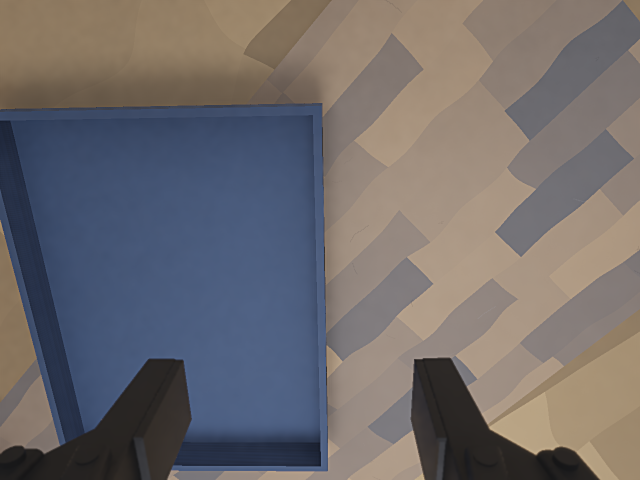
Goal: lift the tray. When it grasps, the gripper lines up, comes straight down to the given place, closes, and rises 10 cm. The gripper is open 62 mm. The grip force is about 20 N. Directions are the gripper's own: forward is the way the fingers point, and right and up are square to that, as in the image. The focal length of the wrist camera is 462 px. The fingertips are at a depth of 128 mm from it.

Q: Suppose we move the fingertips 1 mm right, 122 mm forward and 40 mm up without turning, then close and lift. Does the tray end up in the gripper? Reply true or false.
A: true
